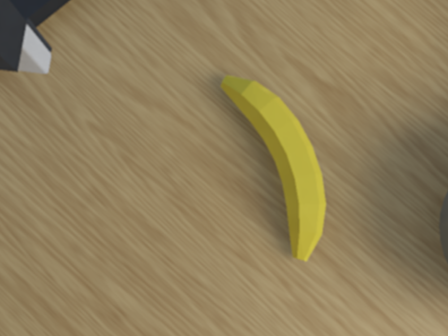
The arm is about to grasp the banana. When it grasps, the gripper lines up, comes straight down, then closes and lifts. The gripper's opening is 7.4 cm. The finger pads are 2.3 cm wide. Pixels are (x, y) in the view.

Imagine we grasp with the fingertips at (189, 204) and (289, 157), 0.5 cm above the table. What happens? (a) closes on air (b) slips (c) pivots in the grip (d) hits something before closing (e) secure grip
d
